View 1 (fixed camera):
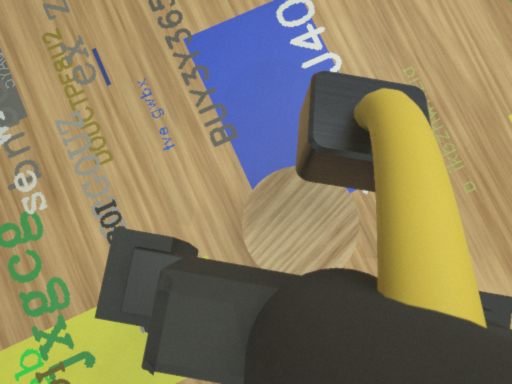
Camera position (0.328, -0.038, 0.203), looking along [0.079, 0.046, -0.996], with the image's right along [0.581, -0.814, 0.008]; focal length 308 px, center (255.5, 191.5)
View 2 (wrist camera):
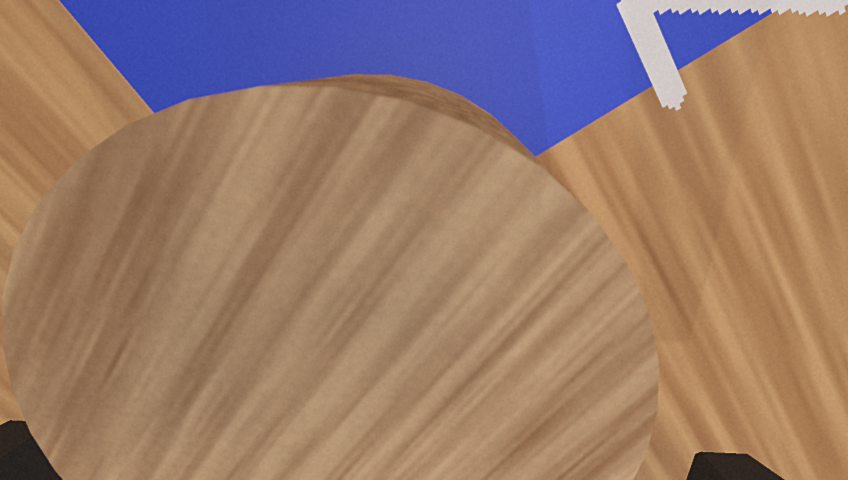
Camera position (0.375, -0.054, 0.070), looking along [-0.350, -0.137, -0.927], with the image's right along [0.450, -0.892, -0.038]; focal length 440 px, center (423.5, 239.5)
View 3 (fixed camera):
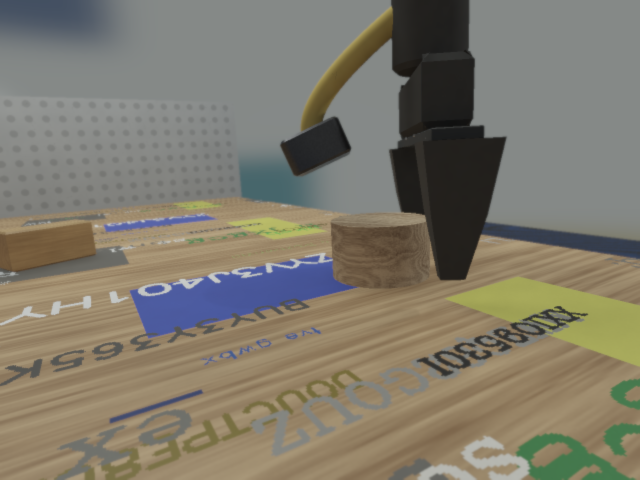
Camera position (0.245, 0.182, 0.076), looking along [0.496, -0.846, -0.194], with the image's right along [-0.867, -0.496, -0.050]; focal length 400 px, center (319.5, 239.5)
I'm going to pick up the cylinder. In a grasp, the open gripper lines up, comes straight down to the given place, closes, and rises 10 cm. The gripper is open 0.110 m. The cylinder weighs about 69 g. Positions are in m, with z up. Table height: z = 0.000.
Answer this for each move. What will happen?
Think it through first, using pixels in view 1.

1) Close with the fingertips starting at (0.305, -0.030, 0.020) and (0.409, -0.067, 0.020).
Open fingertips: (220, 245) and (369, 139)
Their height above the table: 0.020 m
Way in: clear.
The fingers overlap it by 0.016 m from their tips.
Width at the pads: 0.060 m
Once gripped, the pads press on it about 15° from head-on.
Weight: about 69 g
Center of mass: (296, 223), 0.016 m horizontally from the middle of where it's gripped
The pads can hold that.
Answer: It's held firmly, and lifts cleanly.
